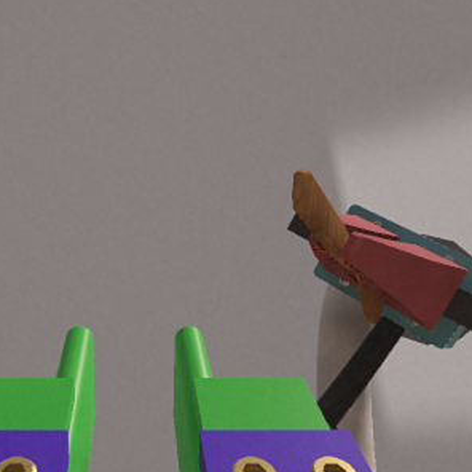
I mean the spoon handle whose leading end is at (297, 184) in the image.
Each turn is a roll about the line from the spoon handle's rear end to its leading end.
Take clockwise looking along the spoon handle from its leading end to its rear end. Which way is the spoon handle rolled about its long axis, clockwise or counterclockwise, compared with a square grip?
Counterclockwise
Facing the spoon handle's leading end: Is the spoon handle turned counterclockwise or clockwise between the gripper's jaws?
Counterclockwise
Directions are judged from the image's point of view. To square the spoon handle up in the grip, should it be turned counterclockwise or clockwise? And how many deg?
Clockwise, 28°
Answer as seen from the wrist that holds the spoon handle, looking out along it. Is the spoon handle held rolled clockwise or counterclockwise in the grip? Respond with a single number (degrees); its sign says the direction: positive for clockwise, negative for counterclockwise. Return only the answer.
28
